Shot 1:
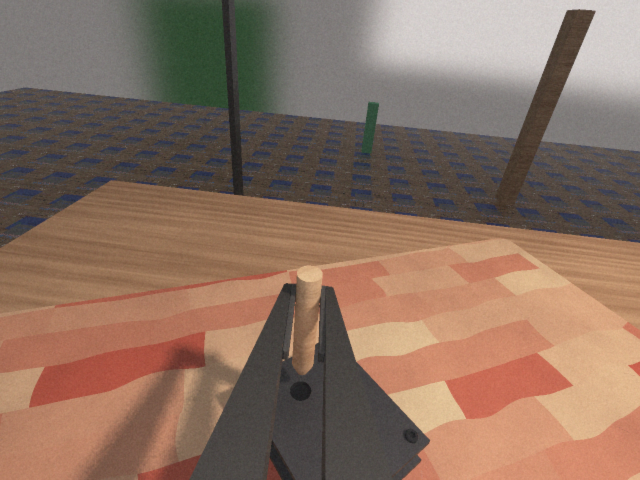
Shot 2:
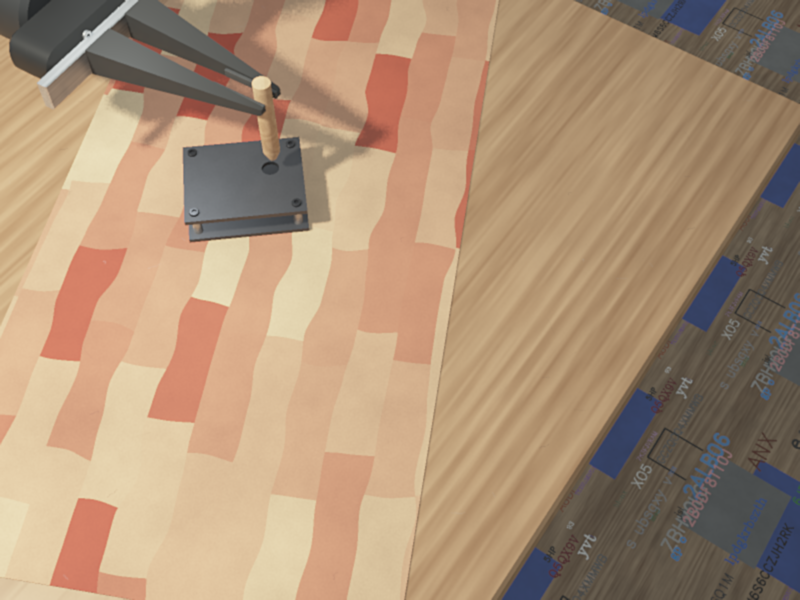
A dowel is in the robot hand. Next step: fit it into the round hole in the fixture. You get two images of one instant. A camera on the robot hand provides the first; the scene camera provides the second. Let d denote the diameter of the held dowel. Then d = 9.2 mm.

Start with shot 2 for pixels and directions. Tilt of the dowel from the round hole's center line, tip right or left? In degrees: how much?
1° right
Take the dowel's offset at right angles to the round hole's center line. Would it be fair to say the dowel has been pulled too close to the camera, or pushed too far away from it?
pulled
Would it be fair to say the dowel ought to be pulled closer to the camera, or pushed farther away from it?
pushed
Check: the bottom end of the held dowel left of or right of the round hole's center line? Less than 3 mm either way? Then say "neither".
neither
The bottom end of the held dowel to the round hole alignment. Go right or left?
left
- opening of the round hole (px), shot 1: (300, 390)
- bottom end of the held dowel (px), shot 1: (302, 370)
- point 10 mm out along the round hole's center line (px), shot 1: (301, 376)
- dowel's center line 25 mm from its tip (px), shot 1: (305, 331)
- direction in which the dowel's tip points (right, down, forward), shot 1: [-0.08, 0.83, 0.55]
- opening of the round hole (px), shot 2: (270, 168)
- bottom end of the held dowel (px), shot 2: (272, 157)
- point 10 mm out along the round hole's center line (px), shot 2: (268, 156)
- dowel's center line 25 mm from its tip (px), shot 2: (267, 125)
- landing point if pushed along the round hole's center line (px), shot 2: (274, 169)
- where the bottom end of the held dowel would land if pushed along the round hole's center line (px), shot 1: (300, 385)
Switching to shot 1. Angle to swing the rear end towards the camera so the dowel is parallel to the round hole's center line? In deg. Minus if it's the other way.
-1
